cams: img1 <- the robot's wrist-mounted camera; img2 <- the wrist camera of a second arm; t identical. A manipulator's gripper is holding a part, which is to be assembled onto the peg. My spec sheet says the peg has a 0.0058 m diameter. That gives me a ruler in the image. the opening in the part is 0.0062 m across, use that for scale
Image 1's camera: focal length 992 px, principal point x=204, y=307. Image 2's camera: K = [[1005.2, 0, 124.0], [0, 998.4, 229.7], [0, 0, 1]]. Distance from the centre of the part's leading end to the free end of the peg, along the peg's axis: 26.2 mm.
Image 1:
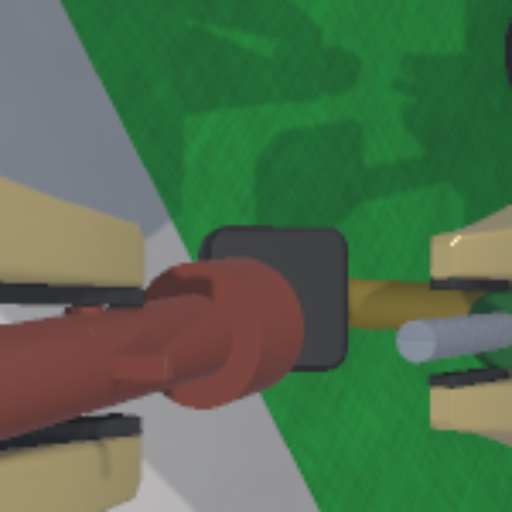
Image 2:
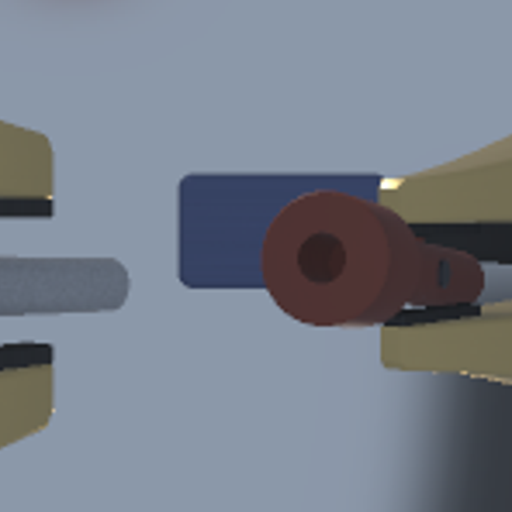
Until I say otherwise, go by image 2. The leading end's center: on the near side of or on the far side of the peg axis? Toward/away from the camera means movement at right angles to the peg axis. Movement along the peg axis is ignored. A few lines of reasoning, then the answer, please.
Image 2: leading end at x=321, y=258, peg at x=109, y=284
Image 1: leading end at x=242, y=325, peg at x=415, y=341
Let g be the gap along the axis, d the offset away from image 2's camera, and s the offset downward in image 2
s ≈ -2.9 mm
In image 2 it looks 25.4 mm out along the axis: 0.69 g - 0.73 d - 0.01 s = 25.4
In image 1 it looks 20.0 mm out along the axis: 0.44 g - 0.88 d + 0.16 s = 20.0
Solving: g = 25.8 mm, d = -10.3 mm
Final answer: Near side

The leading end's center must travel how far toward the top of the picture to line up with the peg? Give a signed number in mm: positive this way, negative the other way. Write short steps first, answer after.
Leading end at x=321, y=258, peg at x=109, y=284
Gap along the axis ≈ 26.2 mm
Pushed straight on, it lands at x=182, y=256
Its miss has a component of 28.2 px toward the top of the picture
Scale that way ≈ 9.6 px/mm
Offset = 28.2 / 9.6 = 2.9 mm
Final answer: -2.9

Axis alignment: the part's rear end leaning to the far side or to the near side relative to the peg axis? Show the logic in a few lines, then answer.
Leading end at x=321, y=258
50 mm back along its center line: x=451, y=279
If it were straight, that would be at x=492, y=260
The difference has a component of 39.8 px to the far side
At about 6.14 px/mm, that's 39.8 / 6.14 = 6.5 mm
Its rear end leans asin(6.5 / 50) = 7° that way, so its leading end points to the near side
Final answer: Far side

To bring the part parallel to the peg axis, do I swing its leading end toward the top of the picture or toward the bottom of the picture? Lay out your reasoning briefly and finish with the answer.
Leading end at x=321, y=258
50 mm back along its center line: x=451, y=279
If it were straight, that would be at x=492, y=260
The difference has a component of 18.6 px toward the bottom of the picture
At about 6.29 px/mm, that's 18.6 / 6.29 = 3.0 mm
Its rear end leans asin(3.0 / 50) = 3° that way, so its leading end points toward the top of the picture
Final answer: Down
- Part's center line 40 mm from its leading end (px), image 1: x=22, y=377
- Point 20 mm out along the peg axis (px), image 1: x=341, y=351
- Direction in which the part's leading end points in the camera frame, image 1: [0.51, -0.10, 0.86]
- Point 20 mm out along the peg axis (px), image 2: x=222, y=282
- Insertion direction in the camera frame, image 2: [-0.68, -0.03, -0.74]
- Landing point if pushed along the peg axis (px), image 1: x=350, y=316
